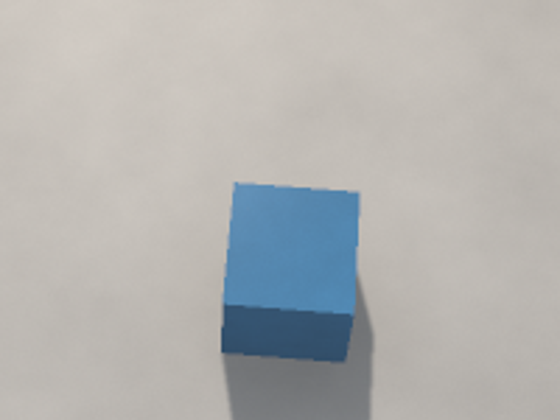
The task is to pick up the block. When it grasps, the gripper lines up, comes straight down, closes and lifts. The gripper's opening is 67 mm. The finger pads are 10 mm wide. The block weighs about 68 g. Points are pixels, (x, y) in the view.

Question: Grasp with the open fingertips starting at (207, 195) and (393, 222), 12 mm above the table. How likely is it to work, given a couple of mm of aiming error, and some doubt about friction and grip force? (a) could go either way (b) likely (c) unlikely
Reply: c
